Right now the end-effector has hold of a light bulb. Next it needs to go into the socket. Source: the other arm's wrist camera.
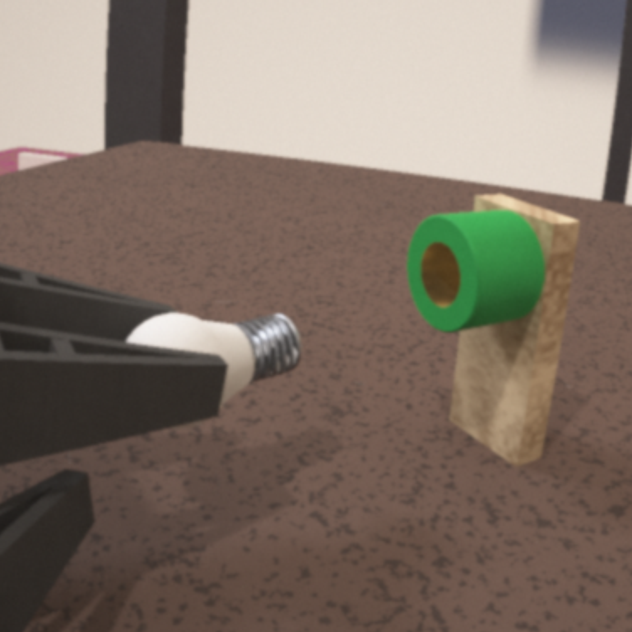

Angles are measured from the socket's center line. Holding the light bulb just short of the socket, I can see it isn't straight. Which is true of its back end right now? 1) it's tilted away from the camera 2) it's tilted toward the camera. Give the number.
2
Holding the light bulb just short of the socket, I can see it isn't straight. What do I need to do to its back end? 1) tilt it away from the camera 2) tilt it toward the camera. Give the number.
1
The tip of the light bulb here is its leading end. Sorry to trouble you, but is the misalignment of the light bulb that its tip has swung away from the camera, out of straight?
Yes
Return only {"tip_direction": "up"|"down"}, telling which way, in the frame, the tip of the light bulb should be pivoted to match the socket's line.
{"tip_direction": "down"}
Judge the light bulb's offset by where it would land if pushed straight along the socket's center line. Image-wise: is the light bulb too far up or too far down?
Too far down
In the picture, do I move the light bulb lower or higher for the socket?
Move it higher in the picture.
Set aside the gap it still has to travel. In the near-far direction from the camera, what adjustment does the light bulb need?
Move it nearer the camera.
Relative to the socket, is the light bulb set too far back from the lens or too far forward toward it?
Too far back from the lens, 13 mm.
